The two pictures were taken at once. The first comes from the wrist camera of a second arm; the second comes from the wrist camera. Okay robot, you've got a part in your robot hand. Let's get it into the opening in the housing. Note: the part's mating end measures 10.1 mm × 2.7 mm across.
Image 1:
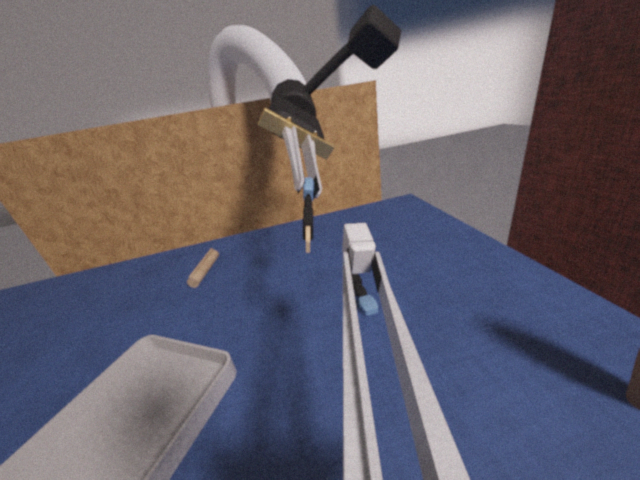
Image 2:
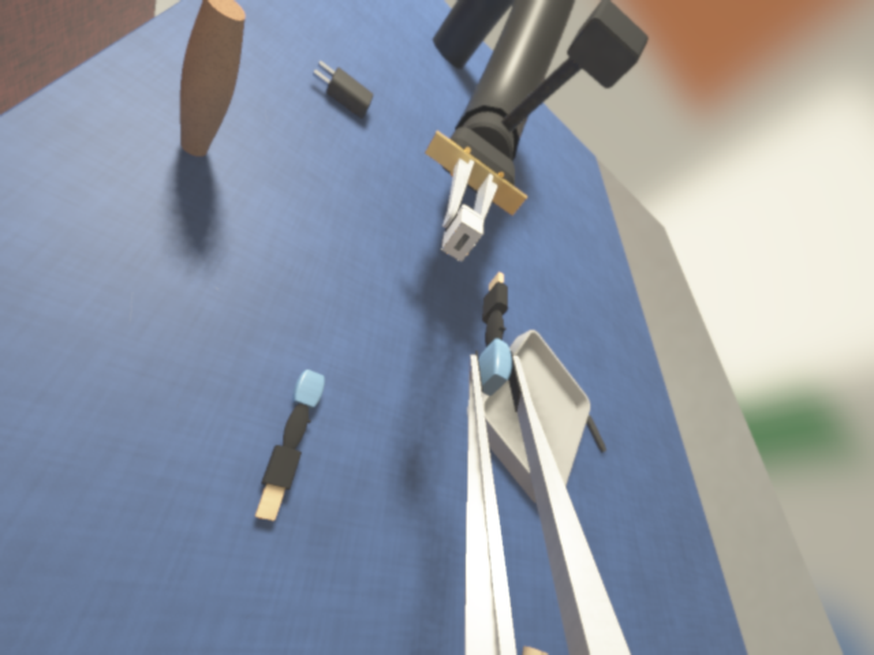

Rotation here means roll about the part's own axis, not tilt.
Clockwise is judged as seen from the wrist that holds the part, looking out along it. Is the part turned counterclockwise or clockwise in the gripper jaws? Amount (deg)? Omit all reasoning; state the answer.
clockwise, 29 deg

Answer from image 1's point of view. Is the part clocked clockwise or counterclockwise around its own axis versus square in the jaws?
counterclockwise

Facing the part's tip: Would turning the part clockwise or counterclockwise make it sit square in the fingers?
clockwise

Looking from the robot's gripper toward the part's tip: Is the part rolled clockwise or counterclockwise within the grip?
clockwise
